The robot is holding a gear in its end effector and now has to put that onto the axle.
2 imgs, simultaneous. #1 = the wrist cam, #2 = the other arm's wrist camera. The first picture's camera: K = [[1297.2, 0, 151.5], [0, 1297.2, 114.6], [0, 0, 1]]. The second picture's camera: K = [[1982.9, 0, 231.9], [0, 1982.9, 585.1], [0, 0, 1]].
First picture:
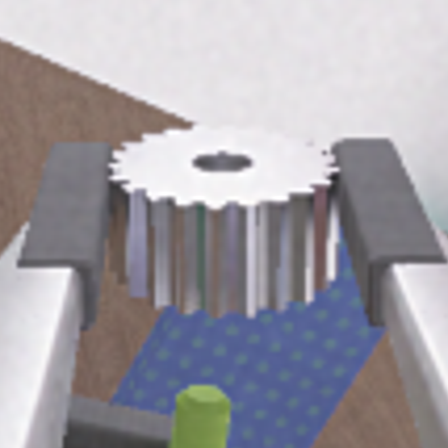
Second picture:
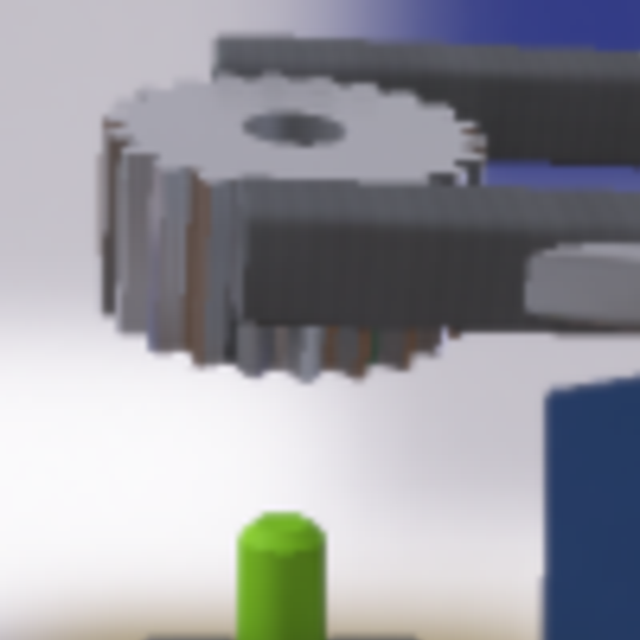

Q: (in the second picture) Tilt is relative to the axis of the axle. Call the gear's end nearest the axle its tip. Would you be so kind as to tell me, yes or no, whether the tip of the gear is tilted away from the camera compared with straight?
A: Yes
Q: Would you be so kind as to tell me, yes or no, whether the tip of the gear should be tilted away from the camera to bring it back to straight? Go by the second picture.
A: No
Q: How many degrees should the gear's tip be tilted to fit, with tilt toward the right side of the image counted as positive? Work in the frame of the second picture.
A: 3°
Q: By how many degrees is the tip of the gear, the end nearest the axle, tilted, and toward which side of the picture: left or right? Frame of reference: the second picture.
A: 3° to the left
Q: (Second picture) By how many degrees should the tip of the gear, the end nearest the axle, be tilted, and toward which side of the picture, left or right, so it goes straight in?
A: 3° to the right
